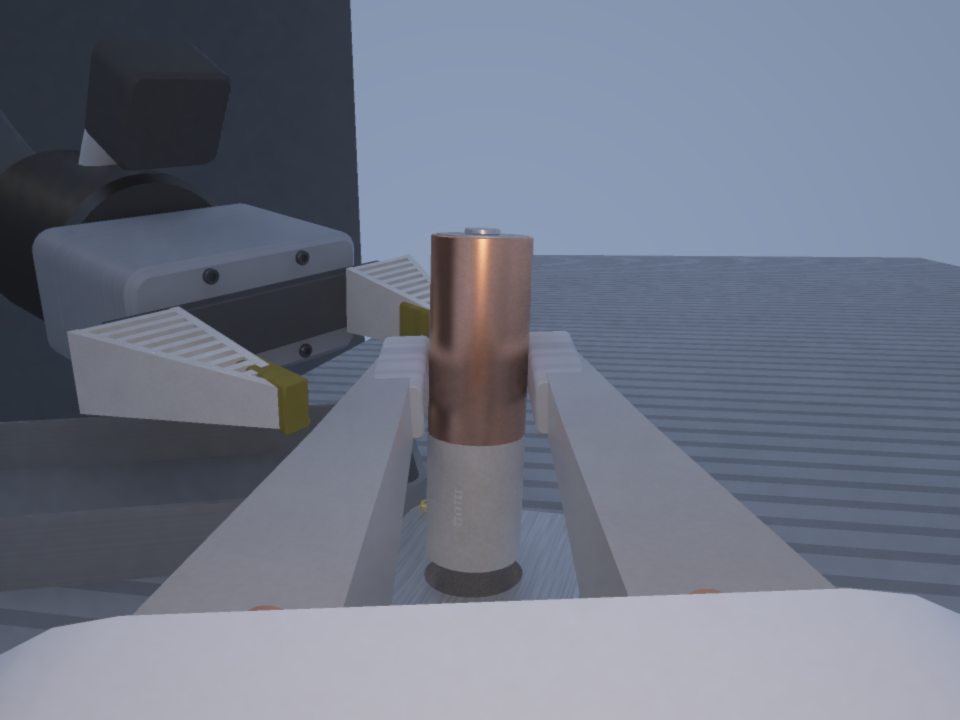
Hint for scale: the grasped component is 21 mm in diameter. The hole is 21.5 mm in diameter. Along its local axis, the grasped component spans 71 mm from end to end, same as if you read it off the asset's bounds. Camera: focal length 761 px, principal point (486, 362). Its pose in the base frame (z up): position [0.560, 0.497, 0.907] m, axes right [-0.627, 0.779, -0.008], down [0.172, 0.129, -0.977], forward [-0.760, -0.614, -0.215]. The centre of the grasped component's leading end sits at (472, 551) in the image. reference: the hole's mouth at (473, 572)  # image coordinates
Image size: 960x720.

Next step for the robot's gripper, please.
Swing the grasped component's tail end 2 degrees left, pivoting on its tip. Shift the grasped component 4.7 mm closer to the camera. Then guide it straight in.
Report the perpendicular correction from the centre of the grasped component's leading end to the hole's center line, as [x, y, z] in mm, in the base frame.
[3.5, 3.1, 0.0]
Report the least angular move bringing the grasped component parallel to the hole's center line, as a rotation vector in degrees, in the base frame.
[1, 2, 0]
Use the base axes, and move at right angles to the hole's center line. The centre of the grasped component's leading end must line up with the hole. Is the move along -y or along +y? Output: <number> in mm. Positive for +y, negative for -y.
+3.1
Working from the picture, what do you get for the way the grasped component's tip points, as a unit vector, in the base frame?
[0.03, -0.03, -1.00]
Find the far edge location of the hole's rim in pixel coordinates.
(473, 549)
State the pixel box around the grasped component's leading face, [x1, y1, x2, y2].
[425, 531, 519, 574]
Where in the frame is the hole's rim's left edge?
(424, 573)
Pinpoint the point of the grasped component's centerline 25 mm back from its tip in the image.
(476, 444)
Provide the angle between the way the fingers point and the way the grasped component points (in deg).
97
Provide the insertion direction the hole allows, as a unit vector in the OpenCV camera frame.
[0.01, 0.98, 0.21]
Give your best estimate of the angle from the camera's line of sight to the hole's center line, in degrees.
62
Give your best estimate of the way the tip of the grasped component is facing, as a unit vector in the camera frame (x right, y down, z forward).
[-0.03, 0.98, 0.21]
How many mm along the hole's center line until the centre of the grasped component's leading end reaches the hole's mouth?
2.5 mm
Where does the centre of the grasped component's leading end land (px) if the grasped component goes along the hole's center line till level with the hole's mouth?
(472, 562)
